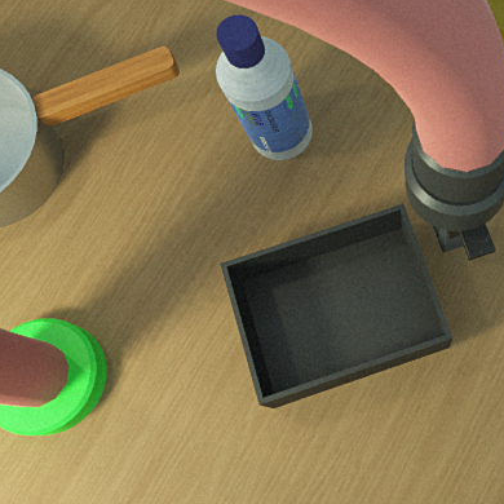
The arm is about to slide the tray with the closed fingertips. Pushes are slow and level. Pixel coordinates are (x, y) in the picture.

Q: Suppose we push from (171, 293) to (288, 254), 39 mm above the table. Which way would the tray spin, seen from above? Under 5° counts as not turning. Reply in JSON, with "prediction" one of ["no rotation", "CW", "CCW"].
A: {"prediction": "CW"}
